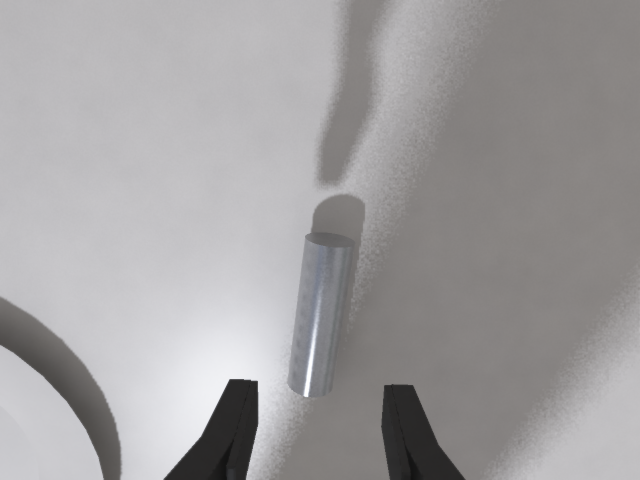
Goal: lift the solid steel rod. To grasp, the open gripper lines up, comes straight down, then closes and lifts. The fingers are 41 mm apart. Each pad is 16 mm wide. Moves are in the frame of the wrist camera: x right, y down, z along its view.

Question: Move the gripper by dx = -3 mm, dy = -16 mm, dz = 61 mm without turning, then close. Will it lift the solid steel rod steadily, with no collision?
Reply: No

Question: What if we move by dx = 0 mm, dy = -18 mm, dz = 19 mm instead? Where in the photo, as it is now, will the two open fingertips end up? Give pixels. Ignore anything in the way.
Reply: (265, 335) and (375, 338)

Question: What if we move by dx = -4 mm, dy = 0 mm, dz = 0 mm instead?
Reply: (245, 401) and (368, 405)

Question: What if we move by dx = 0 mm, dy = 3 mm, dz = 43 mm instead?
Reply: (272, 371) and (368, 374)

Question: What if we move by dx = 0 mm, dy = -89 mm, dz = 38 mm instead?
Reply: (270, 154) and (369, 157)

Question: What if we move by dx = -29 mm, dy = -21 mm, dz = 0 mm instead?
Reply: (170, 338) and (294, 342)

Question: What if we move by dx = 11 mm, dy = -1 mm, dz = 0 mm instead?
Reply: (292, 397) and (416, 401)

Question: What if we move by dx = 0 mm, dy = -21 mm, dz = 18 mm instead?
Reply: (265, 327) and (375, 331)

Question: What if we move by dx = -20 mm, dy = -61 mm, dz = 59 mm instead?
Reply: (233, 222) and (322, 225)
